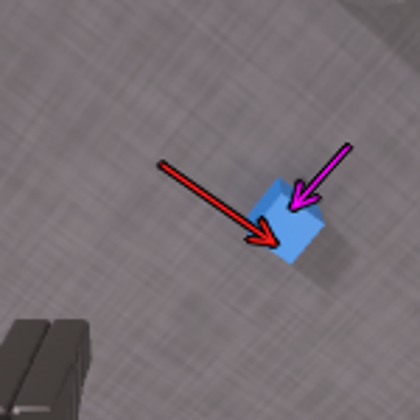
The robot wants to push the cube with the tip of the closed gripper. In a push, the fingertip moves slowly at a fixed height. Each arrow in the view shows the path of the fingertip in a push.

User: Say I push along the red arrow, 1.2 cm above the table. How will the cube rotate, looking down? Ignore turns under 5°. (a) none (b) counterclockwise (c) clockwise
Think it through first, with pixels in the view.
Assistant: The push goes from [161, 165] to [273, 243].
In the view, it goes mostly right.
The center of mass is at [284, 219].
The push's line passes below the center of mass.
Pushing right, below the center of mass, turns it counterclockwise.
Answer: b
